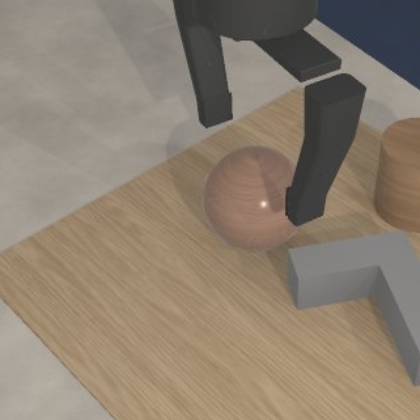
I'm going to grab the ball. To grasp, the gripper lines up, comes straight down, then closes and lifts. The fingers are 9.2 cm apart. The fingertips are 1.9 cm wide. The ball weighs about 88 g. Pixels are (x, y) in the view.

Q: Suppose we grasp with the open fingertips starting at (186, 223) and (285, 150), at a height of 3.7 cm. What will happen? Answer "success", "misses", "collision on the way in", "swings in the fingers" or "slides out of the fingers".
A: success
